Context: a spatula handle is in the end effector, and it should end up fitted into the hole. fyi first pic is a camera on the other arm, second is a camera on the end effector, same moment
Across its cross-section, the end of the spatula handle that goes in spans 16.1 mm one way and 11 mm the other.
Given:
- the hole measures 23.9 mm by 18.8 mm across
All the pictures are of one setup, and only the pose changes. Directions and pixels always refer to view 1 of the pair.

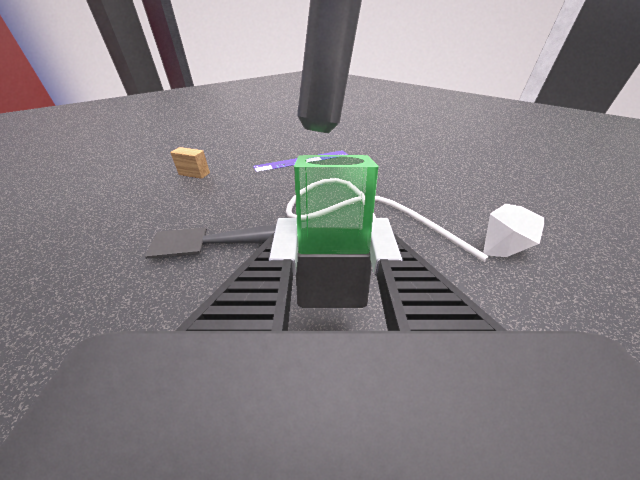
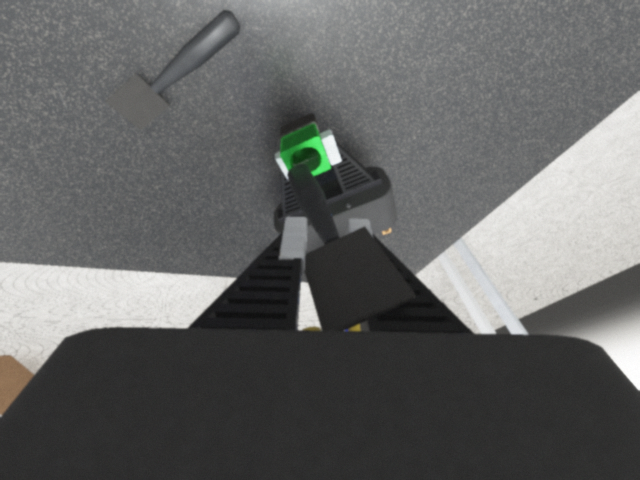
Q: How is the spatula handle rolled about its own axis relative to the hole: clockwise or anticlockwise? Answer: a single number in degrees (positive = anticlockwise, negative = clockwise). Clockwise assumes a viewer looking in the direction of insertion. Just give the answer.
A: -1

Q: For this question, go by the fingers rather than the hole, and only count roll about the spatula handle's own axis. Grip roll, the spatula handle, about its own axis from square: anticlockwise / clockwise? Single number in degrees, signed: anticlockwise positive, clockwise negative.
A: +23

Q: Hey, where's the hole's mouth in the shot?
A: (334, 160)

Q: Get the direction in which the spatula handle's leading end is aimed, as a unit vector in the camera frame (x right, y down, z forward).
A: [-0.16, 0.88, 0.45]

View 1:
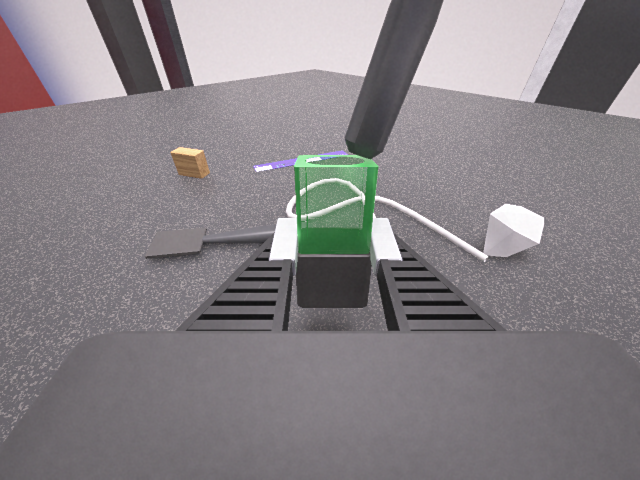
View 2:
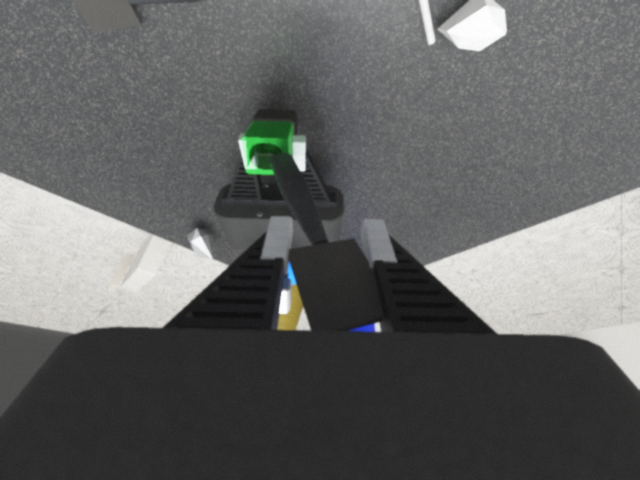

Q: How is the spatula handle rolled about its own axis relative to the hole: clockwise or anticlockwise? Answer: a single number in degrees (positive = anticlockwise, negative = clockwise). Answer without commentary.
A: -1

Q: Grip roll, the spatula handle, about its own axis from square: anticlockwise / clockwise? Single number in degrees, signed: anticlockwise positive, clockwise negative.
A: -1

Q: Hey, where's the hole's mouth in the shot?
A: (334, 160)

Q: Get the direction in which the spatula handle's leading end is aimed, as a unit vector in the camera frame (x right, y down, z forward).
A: [-0.30, 0.84, 0.45]

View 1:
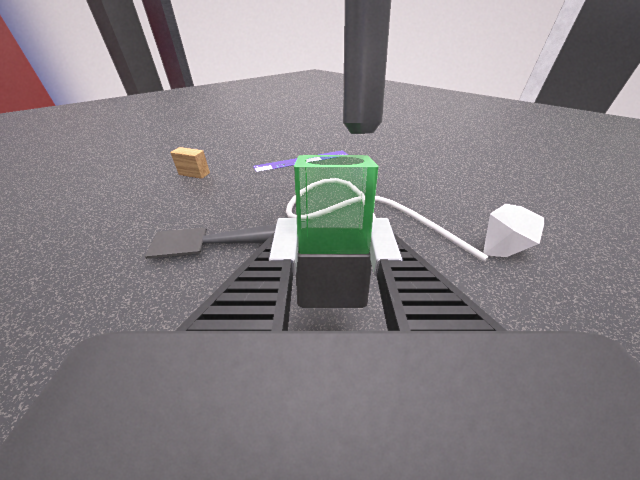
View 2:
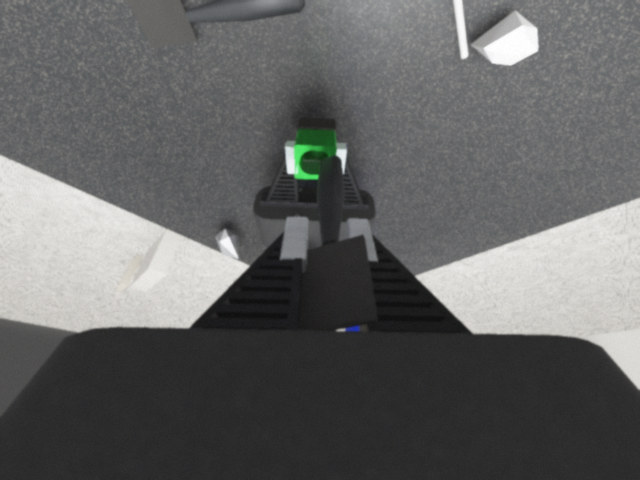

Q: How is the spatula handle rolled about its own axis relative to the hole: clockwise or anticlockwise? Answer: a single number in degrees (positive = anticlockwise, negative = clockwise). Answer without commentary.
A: +24

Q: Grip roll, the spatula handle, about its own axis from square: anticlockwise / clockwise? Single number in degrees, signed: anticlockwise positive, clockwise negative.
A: +24

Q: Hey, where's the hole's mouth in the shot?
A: (334, 160)

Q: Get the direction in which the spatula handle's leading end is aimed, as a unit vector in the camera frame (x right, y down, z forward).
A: [0.03, 0.90, 0.45]
